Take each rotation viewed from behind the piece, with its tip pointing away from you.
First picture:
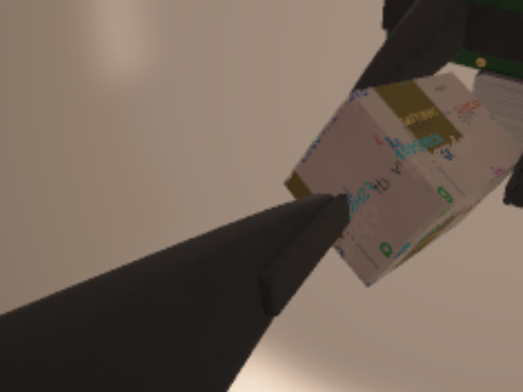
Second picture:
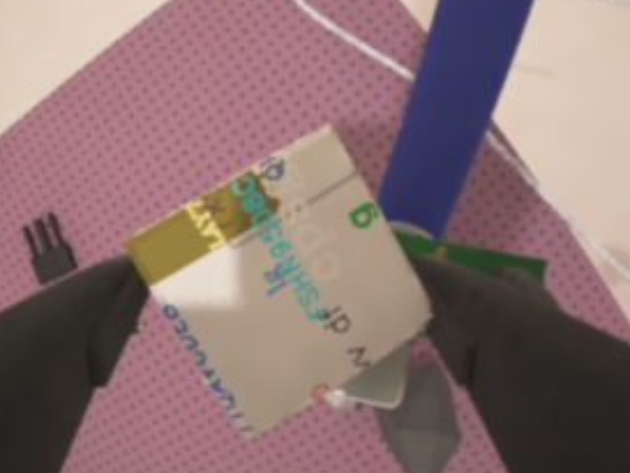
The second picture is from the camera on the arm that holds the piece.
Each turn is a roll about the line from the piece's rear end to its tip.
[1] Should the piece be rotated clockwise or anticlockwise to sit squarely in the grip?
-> clockwise
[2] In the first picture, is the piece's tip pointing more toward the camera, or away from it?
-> toward
